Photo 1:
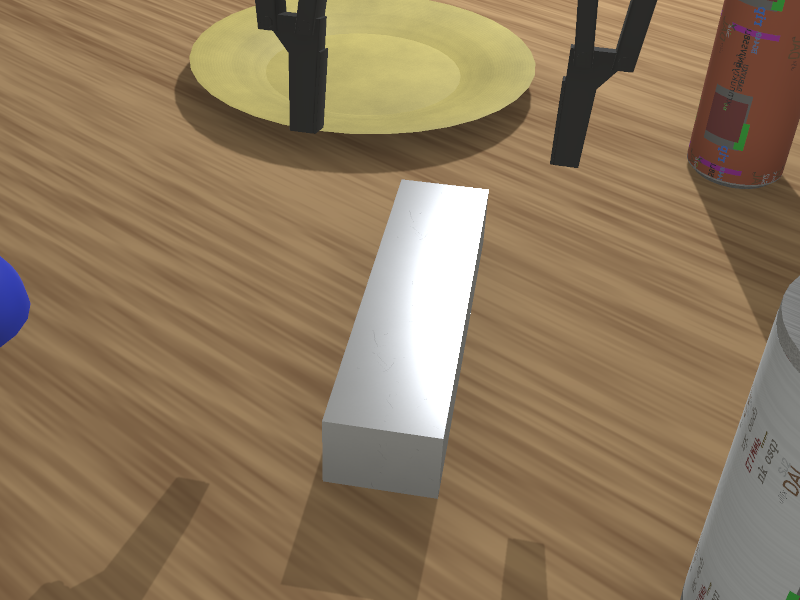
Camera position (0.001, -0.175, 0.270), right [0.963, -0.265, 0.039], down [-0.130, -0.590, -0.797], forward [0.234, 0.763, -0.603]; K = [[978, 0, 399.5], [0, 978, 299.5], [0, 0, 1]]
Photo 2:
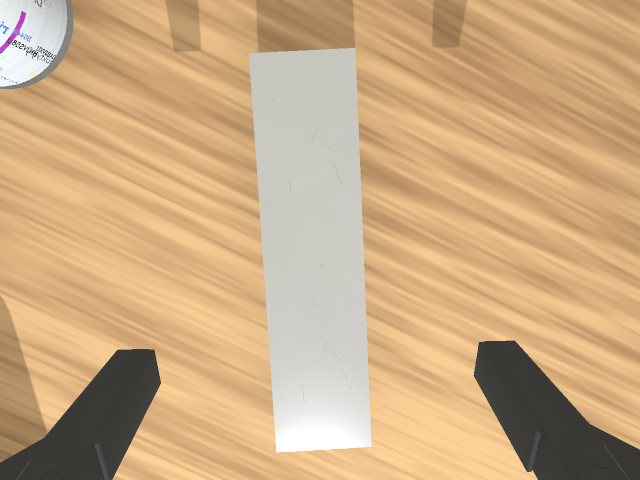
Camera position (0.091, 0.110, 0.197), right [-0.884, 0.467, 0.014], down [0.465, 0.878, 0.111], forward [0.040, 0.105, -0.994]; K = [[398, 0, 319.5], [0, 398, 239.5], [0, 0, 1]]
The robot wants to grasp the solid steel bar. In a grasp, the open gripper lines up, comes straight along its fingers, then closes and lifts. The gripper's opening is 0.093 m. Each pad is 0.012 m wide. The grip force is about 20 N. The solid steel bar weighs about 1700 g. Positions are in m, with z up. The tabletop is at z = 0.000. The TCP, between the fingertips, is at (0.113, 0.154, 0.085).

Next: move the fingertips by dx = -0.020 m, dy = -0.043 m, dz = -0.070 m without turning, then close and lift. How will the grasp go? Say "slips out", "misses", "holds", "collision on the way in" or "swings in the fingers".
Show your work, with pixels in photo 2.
Open fingertips: (208, 199) and (413, 195)
Their height above the table: 0.015 m
Way in: clear.
The fingers overlap it by 0.018 m from their tips.
Width at the pads: 0.042 m
Once gripped, the pads press on it head-on.
Weight: about 1700 g
Center of mass: (313, 255)
That's more twist than the pads can resist.
Answer: swings in the fingers

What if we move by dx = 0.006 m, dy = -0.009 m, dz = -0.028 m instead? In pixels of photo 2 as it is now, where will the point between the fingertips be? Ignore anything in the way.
(289, 316)

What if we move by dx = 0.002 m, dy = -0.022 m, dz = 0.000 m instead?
(276, 298)

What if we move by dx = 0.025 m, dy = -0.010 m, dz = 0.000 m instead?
(226, 370)

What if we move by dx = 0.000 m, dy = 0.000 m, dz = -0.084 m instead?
(316, 292)
